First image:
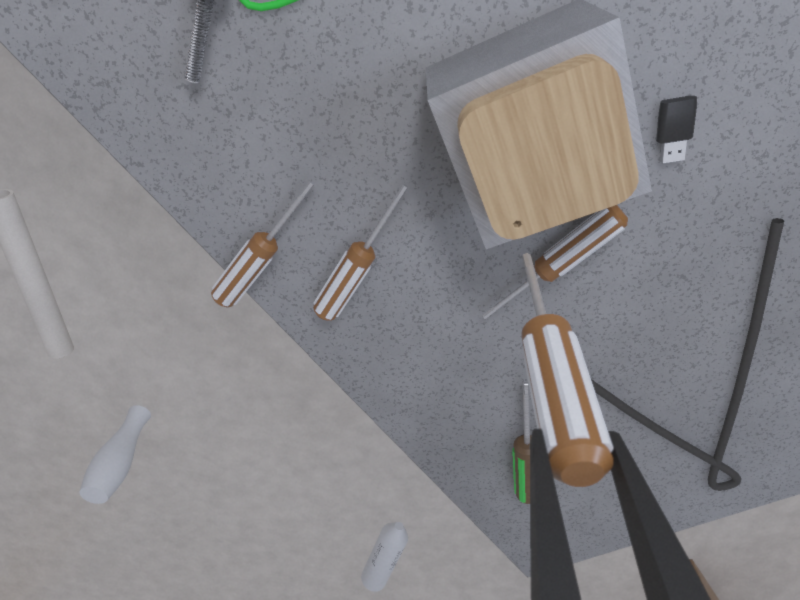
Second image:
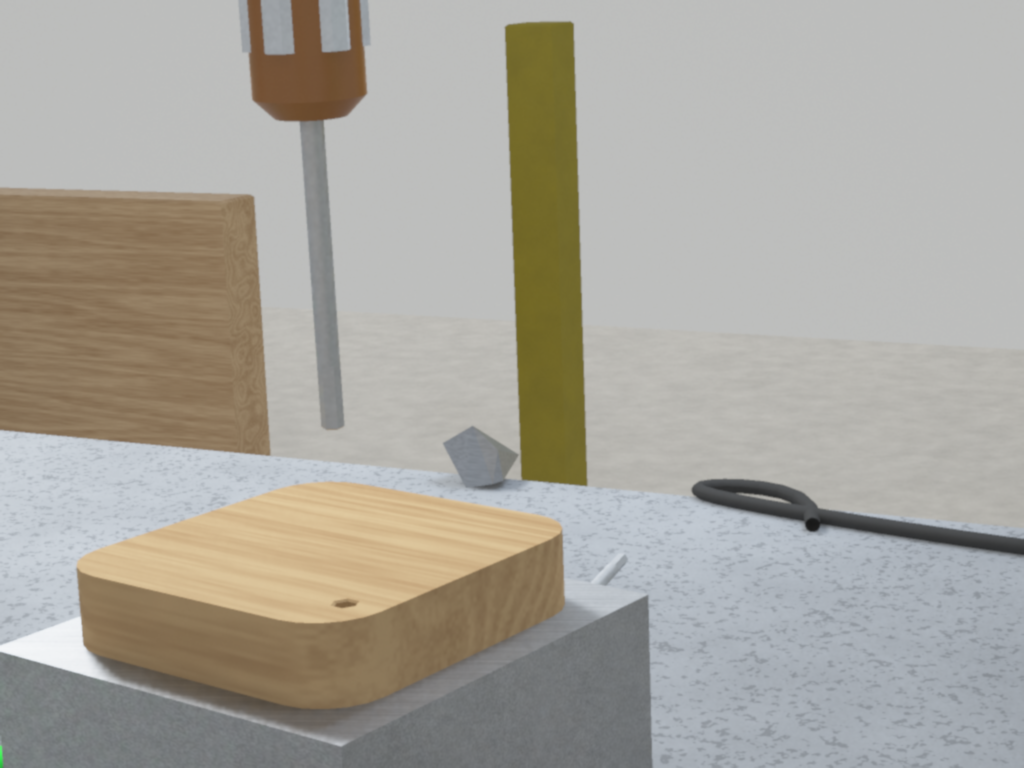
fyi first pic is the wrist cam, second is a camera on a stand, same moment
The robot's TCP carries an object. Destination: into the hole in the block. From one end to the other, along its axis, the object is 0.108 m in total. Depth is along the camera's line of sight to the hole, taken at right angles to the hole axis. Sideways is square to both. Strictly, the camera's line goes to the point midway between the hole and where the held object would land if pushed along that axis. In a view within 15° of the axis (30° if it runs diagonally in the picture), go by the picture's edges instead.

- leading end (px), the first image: (526, 256)
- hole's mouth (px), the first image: (517, 224)
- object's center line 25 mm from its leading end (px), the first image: (535, 290)
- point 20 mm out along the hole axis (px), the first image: (524, 245)
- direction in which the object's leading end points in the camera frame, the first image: [0.05, -0.59, 0.81]
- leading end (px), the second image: (333, 427)
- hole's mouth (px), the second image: (345, 603)
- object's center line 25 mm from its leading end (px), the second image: (321, 266)
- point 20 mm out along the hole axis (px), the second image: (338, 479)
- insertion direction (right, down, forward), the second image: [0.04, 0.98, 0.21]
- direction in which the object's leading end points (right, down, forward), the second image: [0.04, 0.97, 0.24]
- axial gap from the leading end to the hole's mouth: 28.3 mm
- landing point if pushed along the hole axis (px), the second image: (343, 604)
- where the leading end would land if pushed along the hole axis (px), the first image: (516, 225)
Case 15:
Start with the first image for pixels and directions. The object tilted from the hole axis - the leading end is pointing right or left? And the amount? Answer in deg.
2° right
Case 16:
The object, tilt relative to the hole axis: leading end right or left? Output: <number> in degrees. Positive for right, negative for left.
+2
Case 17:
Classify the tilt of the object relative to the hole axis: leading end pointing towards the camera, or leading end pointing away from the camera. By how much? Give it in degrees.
1° towards
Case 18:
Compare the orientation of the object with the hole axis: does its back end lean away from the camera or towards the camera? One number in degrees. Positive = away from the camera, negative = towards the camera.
+1
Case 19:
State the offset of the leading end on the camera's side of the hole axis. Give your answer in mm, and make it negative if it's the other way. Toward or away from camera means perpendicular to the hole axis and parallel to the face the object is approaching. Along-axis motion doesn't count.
-0.2
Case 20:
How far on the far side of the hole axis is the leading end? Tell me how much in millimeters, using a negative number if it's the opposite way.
+0.2
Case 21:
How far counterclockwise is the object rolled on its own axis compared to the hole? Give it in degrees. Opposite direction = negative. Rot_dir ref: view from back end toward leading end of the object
-23
